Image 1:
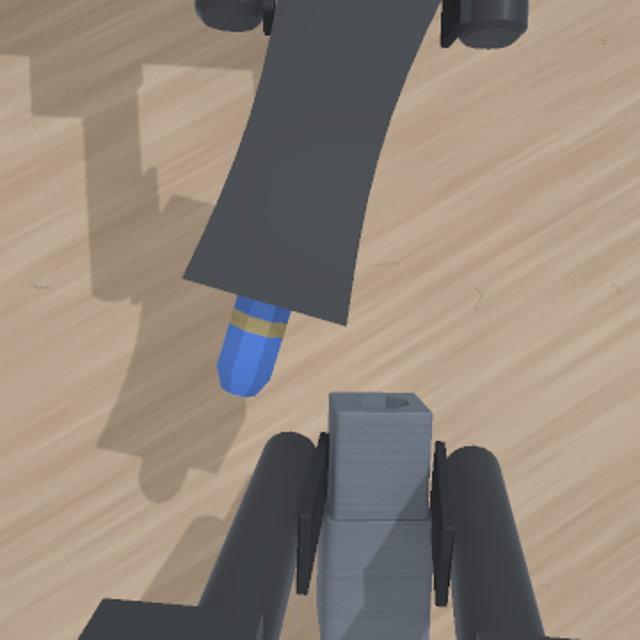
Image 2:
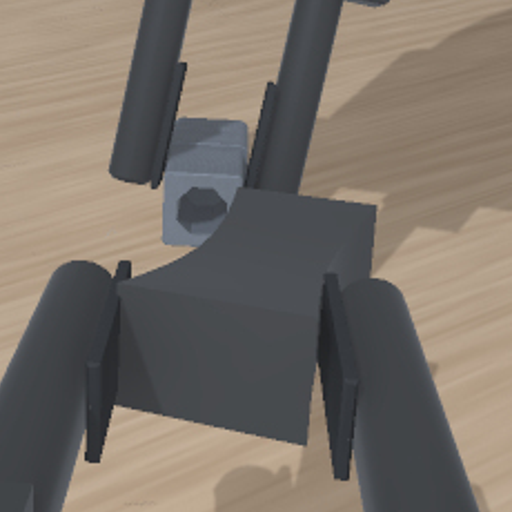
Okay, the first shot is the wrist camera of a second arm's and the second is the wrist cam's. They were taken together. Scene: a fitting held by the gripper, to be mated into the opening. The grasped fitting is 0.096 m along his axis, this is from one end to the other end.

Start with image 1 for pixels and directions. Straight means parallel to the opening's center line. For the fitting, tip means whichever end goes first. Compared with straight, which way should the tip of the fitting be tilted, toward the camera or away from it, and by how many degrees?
Toward the camera, 5°
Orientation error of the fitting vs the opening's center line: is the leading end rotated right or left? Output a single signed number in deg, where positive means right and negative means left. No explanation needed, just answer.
-15
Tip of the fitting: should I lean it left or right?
Right.
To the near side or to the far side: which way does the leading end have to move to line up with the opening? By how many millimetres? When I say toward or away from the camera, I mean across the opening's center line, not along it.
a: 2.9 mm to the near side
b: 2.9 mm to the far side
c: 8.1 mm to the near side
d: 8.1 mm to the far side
b
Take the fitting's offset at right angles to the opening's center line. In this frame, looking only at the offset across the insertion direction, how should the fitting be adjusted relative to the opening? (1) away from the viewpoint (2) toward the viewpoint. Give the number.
1
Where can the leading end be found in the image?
[238, 390]
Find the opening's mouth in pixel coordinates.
[378, 401]
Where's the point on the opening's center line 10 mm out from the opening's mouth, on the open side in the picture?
[380, 356]
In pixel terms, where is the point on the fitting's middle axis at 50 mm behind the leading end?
[306, 162]
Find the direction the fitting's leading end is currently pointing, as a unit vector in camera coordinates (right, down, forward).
[-0.30, 0.94, 0.16]
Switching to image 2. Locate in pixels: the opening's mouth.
[201, 211]
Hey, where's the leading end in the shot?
[319, 217]
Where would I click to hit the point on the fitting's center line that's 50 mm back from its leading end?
[275, 275]
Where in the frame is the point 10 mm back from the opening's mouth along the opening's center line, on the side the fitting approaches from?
[199, 225]
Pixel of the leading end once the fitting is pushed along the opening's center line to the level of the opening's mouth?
[318, 213]
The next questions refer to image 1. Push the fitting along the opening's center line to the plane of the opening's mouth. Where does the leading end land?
[237, 401]
